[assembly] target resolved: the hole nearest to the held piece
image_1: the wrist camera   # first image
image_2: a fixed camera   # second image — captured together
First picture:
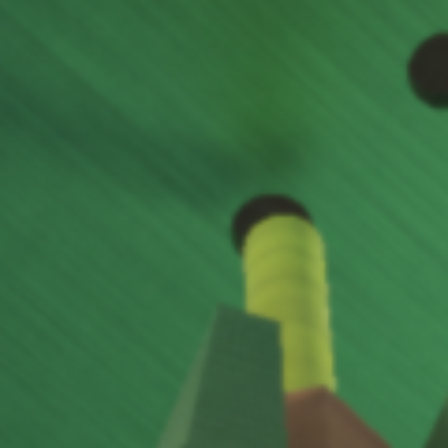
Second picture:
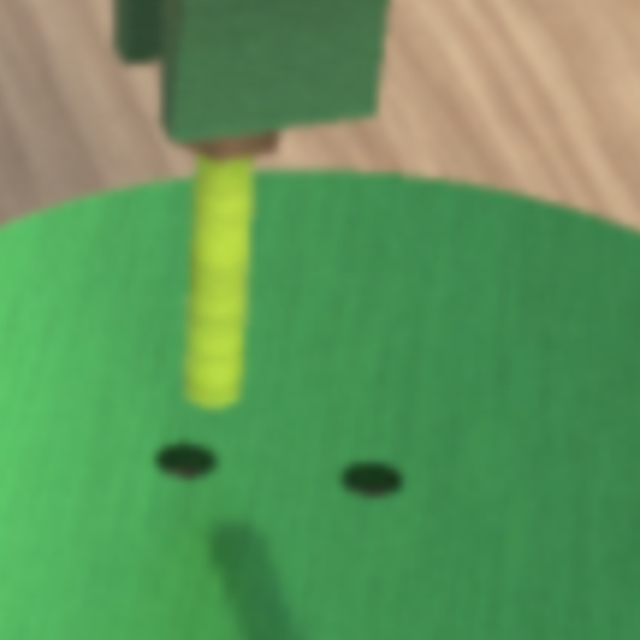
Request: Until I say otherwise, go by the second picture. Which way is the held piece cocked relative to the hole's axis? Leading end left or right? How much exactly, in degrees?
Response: 0.0°
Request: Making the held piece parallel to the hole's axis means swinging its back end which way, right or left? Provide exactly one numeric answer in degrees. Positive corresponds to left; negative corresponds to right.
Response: 0.0
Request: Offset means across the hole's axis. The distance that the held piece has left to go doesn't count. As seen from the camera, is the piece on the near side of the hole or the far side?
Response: far
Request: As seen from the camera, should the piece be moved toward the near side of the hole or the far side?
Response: near
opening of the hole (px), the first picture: (272, 231)
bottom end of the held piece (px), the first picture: (283, 251)
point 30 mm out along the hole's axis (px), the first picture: (280, 416)
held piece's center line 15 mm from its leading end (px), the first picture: (288, 342)
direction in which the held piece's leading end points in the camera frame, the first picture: [-0.01, -0.40, 0.92]
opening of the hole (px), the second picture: (185, 460)
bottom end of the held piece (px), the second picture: (212, 389)
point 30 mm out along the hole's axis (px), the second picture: (198, 223)
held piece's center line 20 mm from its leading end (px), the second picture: (220, 231)
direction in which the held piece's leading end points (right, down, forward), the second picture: [-0.05, 0.91, 0.42]
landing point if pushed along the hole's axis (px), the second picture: (208, 456)
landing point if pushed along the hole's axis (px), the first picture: (281, 204)
